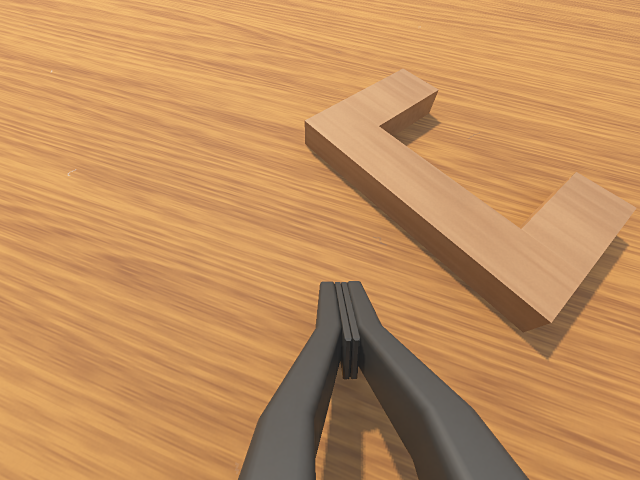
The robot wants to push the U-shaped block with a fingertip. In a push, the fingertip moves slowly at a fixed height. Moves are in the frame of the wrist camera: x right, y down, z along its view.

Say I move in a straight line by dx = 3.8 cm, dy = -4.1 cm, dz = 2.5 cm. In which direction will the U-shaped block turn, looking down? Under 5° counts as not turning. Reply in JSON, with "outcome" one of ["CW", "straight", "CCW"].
{"outcome": "straight"}

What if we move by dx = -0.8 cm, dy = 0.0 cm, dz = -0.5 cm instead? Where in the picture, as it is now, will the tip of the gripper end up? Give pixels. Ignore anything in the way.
(314, 302)
